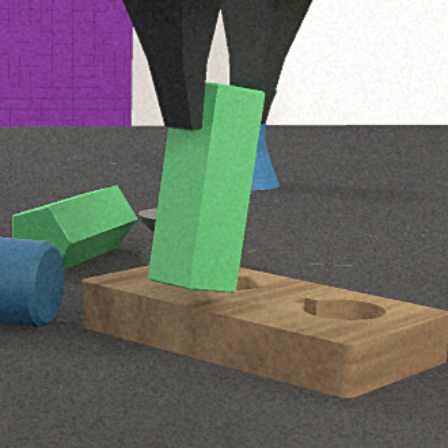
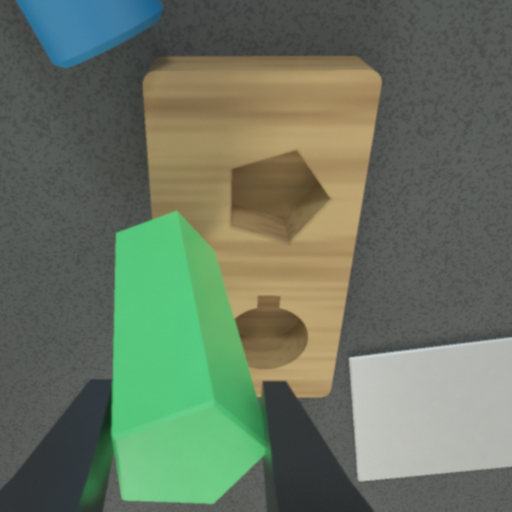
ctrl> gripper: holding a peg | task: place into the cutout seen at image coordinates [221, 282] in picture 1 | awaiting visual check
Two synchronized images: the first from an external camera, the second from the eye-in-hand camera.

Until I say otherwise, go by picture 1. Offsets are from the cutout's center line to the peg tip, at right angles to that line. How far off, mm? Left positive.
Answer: 10.2 mm
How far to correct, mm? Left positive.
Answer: -10.2 mm
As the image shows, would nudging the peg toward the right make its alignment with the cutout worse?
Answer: No
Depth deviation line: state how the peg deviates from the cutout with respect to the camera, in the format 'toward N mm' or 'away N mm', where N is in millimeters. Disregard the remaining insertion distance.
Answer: toward 36.1 mm
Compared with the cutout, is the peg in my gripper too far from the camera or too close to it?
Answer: It's too close to the camera.
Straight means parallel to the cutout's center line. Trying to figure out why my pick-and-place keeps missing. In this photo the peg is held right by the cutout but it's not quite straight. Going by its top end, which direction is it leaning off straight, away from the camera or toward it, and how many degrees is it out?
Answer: Away from the camera, 7°
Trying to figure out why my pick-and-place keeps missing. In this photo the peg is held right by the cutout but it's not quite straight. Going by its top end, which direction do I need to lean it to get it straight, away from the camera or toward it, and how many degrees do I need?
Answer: Toward the camera, 7°
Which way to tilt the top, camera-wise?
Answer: Toward the camera.
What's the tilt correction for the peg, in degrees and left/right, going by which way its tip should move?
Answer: 6° right
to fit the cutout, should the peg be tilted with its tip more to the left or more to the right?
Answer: right
